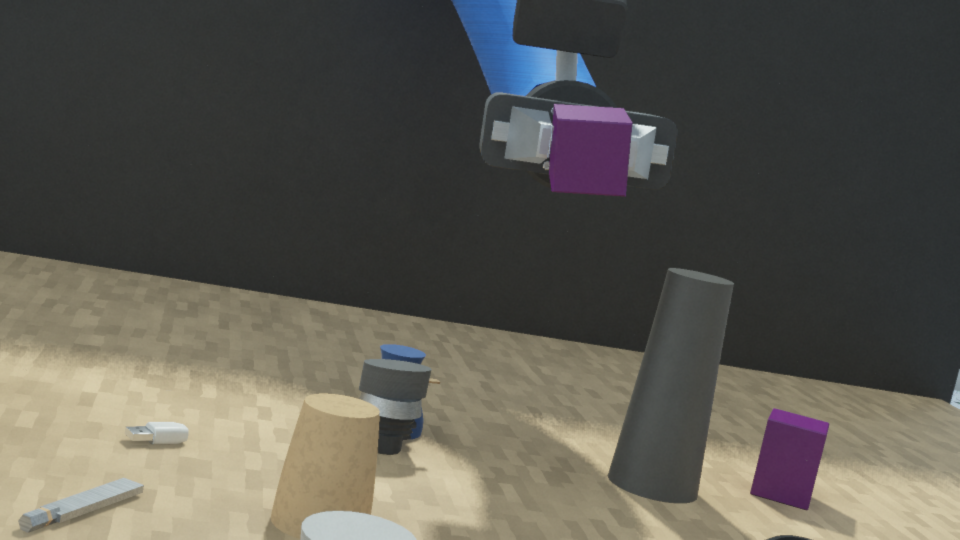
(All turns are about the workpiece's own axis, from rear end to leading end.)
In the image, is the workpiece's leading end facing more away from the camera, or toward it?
Toward

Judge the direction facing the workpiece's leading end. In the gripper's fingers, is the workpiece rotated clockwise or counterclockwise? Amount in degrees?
Counterclockwise, 5.0°

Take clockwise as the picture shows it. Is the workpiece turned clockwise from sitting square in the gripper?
No

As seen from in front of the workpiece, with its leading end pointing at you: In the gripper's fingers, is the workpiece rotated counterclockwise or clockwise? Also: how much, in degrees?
Counterclockwise, 5.0°
